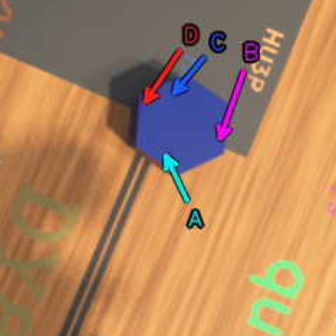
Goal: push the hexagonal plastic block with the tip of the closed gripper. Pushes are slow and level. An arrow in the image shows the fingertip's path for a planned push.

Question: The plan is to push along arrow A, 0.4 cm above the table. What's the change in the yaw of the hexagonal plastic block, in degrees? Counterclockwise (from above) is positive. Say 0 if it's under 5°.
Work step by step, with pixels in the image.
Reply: The push goes from (187, 200) to (166, 156).
In the image, it goes mostly up.
The center of mass is at (176, 125).
The push's line passes left of the center of mass.
Pushing up, left of the center of mass, turns it clockwise.
Answer: -19
